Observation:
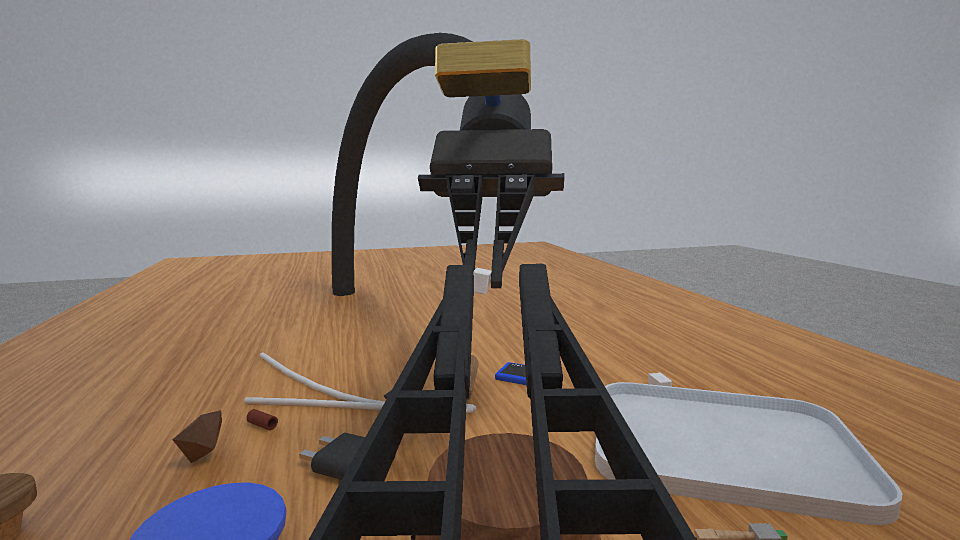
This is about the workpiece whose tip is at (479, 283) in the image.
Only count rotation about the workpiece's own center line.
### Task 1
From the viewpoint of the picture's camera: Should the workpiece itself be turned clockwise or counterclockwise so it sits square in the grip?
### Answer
counterclockwise
